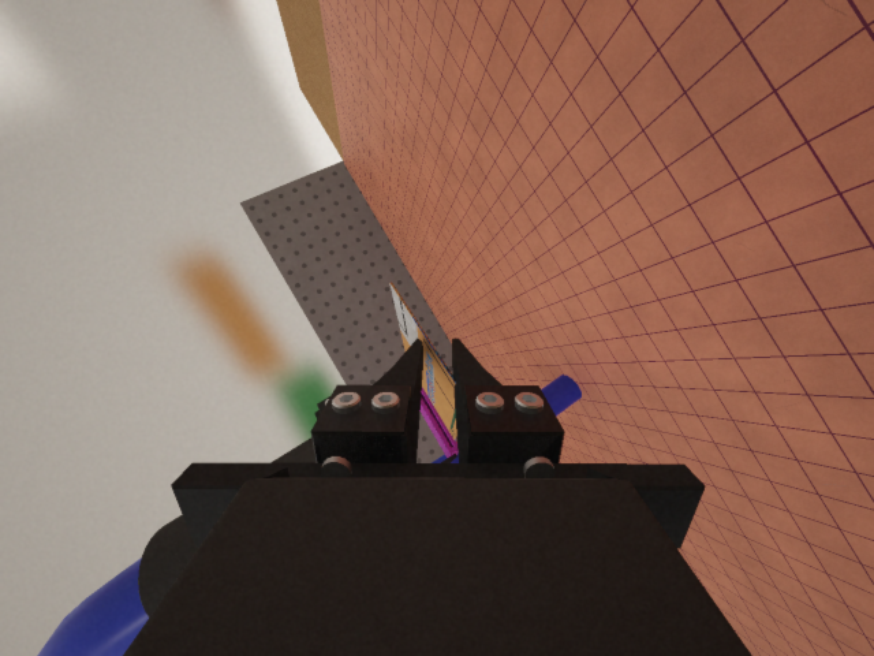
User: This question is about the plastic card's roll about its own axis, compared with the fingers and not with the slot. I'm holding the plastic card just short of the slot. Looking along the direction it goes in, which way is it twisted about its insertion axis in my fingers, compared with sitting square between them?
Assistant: Counterclockwise
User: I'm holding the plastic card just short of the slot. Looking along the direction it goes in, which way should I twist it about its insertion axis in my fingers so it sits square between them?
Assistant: Clockwise
